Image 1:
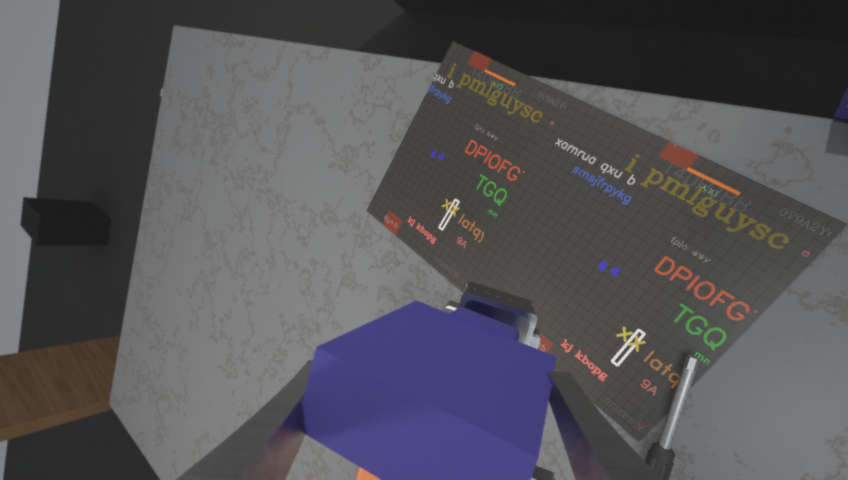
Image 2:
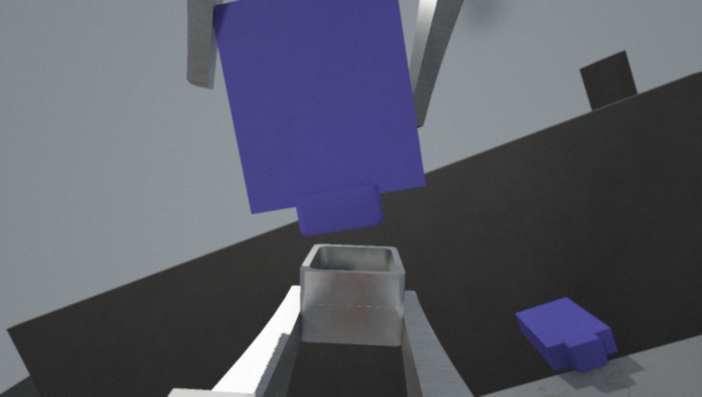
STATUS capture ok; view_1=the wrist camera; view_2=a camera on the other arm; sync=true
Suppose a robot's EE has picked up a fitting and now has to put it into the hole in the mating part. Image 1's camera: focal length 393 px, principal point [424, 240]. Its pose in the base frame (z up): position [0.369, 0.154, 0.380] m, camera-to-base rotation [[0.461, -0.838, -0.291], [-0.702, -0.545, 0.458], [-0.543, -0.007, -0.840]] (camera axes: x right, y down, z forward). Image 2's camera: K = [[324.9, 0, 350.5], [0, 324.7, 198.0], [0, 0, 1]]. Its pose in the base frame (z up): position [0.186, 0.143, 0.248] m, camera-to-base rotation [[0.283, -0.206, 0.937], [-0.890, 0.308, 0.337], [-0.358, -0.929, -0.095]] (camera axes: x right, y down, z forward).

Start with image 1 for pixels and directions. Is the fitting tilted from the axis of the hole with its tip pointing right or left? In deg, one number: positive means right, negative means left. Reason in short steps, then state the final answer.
Tip at [479, 347]
50 mm back along its center line: [439, 395]
If it were straight, that would be at [469, 410]
The difference has a component of 31.9 px left
At about 3.4 px/mm, that's 31.9 / 3.4 = 9.4 mm
Its tail end leans asin(9.4 / 50) = 11° that way, so its tip points right
Answer: +11
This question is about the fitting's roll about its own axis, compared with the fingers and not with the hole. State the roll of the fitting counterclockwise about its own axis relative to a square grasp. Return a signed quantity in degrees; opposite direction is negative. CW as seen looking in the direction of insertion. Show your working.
Across its tip, its midline runs from [450, 335] to [509, 360]
Square in the fingers, that would run from [449, 342] to [511, 351]
So it's rolled about 15° clockwise
Answer: -15
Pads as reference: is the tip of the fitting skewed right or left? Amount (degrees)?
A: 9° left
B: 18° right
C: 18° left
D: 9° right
B
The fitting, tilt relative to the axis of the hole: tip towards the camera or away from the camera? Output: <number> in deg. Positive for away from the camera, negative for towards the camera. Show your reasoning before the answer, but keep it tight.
Tip at [479, 347]
50 mm back along its center line: [439, 395]
If it were straight, that would be at [469, 410]
The difference has a component of 6.9 px towards the camera
At about 3.17 px/mm, that's 6.9 / 3.17 = 2.2 mm
Its tail end leans asin(2.2 / 50) = 3° that way, so its tip points away from the camera
Answer: +3
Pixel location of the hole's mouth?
[489, 338]
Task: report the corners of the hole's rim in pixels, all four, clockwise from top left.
[466, 297], [531, 318], [511, 379], [448, 357]
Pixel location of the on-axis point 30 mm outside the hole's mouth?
[486, 366]
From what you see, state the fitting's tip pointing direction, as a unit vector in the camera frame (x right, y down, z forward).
[0.37, -0.04, 0.93]
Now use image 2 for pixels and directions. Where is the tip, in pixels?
[344, 223]
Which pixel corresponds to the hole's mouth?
[353, 257]
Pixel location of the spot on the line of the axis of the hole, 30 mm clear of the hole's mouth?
[356, 176]
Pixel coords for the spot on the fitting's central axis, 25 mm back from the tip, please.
[332, 155]
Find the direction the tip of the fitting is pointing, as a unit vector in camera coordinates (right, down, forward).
[0.17, 0.98, 0.09]
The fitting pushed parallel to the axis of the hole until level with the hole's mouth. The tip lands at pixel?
[343, 257]
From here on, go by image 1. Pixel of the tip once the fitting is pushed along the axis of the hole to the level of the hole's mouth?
[480, 336]
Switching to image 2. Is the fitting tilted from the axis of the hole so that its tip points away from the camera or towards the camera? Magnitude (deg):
Towards, 1°
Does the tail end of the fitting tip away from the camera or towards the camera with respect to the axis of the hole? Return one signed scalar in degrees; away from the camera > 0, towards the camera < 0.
+1
